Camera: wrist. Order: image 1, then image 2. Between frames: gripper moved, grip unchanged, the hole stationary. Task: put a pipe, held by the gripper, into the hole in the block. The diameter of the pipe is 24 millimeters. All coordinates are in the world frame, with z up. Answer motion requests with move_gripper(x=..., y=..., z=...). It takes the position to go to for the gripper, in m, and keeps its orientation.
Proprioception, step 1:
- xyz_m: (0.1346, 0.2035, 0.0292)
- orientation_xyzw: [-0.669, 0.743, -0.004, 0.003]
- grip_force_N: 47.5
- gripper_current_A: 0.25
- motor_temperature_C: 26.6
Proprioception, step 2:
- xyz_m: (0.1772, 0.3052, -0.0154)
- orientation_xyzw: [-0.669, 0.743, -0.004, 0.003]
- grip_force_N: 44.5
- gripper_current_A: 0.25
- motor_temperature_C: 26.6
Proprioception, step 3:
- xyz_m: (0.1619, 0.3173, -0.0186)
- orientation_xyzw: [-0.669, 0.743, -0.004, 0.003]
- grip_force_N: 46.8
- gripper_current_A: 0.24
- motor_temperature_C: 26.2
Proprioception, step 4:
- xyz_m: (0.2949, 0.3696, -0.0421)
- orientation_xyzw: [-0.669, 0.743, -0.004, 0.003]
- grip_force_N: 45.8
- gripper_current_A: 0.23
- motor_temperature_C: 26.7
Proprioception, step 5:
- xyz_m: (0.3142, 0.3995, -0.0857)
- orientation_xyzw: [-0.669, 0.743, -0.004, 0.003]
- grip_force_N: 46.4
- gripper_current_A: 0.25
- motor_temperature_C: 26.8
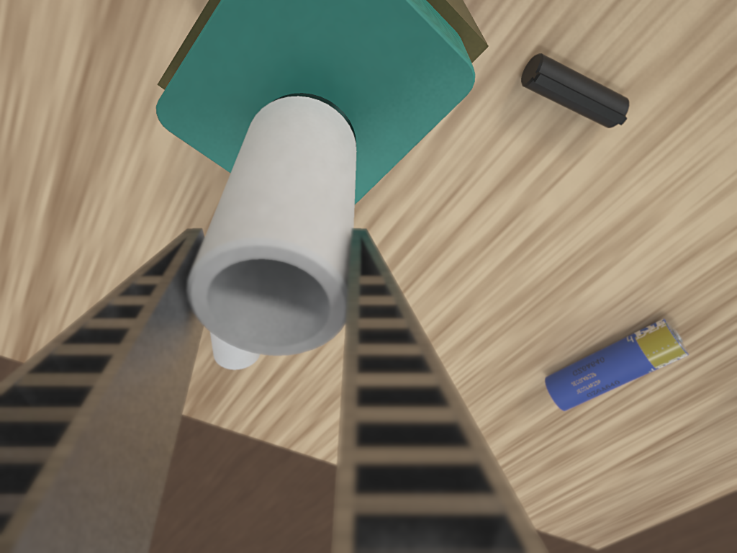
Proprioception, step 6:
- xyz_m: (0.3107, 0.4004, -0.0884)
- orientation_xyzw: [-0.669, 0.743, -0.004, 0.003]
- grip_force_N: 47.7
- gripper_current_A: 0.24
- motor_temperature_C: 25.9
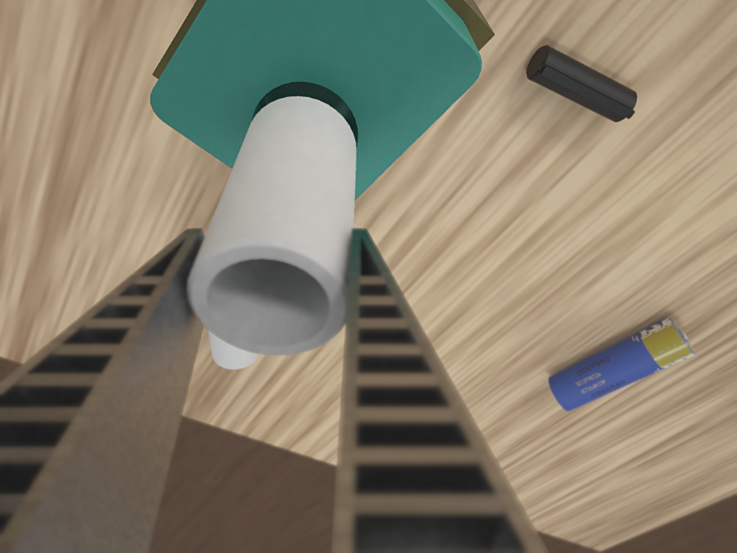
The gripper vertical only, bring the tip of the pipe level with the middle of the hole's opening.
move_gripper(x=0.3107, y=0.4004, z=-0.0958)
